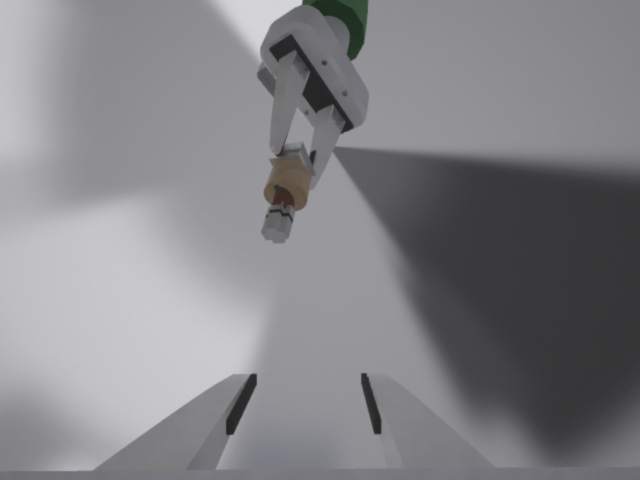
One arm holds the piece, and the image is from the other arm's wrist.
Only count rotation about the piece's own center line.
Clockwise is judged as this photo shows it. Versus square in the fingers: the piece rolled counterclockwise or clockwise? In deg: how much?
clockwise, 18 degrees
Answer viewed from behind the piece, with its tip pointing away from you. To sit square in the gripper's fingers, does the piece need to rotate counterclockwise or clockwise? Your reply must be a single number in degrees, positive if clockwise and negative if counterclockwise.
+18
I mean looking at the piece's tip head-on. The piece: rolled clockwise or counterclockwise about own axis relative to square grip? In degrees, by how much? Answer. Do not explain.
clockwise, 18 degrees
